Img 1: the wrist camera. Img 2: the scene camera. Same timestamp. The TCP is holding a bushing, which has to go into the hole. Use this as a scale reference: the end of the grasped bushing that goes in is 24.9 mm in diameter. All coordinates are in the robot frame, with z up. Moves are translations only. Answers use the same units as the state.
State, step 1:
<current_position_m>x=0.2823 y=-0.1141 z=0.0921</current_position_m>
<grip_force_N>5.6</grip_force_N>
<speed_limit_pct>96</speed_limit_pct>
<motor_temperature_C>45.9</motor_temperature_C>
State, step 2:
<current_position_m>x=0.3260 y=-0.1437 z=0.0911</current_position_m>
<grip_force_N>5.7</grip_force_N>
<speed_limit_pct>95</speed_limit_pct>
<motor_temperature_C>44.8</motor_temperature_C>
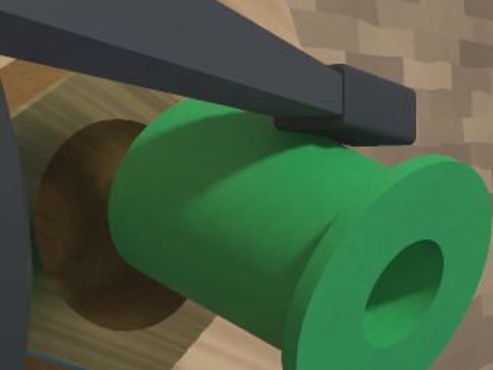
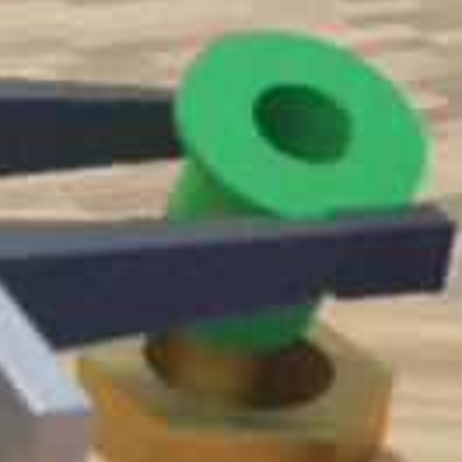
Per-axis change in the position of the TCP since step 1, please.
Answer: x=0.0437 y=-0.0296 z=-0.0010
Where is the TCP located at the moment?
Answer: x=0.3260 y=-0.1437 z=0.0911
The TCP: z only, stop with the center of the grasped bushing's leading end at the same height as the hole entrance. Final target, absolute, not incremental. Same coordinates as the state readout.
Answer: x=0.3260 y=-0.1437 z=0.0807
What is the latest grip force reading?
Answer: 5.7 N
